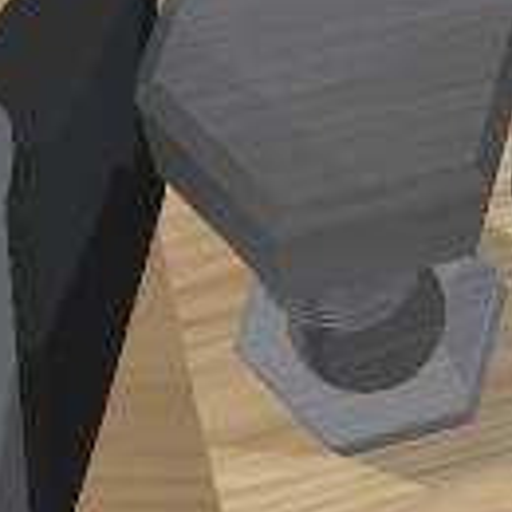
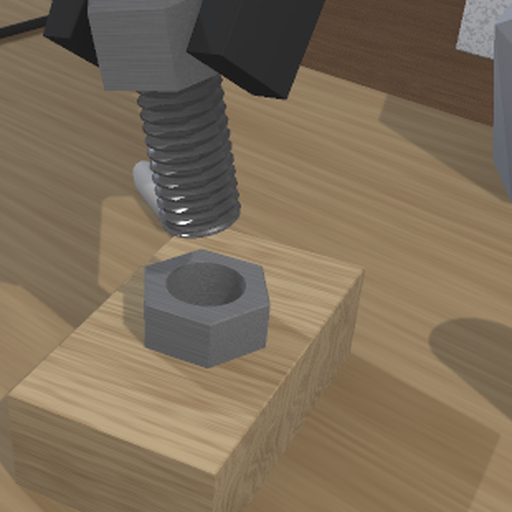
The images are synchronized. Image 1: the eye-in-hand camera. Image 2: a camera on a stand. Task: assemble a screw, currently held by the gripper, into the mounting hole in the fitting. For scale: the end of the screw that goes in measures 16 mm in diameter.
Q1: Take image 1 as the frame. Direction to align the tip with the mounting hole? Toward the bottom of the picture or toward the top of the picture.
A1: Down

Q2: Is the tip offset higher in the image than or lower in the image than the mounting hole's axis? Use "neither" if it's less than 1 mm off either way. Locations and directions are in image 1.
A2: Higher

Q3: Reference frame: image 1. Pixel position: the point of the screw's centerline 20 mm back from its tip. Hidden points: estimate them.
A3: x=338, y=178

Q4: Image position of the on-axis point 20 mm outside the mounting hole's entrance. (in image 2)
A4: x=211, y=196

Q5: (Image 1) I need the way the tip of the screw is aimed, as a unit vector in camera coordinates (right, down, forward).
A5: [0.00, 0.39, 0.92]

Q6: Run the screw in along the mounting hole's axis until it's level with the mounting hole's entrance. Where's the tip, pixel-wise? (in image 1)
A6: x=364, y=285

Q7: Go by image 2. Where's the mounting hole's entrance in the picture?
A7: x=205, y=283

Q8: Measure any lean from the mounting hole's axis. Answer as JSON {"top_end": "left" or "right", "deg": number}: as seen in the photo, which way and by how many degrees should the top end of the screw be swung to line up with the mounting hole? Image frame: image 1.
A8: {"top_end": "left", "deg": 9}

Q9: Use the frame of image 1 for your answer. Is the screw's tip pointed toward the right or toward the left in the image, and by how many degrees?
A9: Toward the left, 9°

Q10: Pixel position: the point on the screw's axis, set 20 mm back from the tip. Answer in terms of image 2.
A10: x=184, y=122

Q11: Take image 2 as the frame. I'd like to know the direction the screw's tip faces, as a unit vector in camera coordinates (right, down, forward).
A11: [0.21, 0.77, 0.60]

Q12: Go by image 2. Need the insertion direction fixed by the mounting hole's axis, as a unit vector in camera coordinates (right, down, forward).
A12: [0.02, 0.77, 0.64]

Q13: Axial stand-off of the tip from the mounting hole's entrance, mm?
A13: 16.3 mm

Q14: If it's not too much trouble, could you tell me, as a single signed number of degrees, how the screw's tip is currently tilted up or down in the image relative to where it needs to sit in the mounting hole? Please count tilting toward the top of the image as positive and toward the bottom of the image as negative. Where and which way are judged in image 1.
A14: -7°

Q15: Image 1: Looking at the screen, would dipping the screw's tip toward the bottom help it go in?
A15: No

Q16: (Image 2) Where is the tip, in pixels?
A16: x=201, y=219

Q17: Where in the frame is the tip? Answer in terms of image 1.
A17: x=338, y=254

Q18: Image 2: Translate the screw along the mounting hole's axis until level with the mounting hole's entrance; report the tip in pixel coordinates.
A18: x=197, y=289

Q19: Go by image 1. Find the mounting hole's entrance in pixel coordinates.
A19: x=365, y=311

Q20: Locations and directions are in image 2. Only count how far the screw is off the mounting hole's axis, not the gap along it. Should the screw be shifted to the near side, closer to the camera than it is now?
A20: No

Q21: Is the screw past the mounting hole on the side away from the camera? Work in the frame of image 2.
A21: No
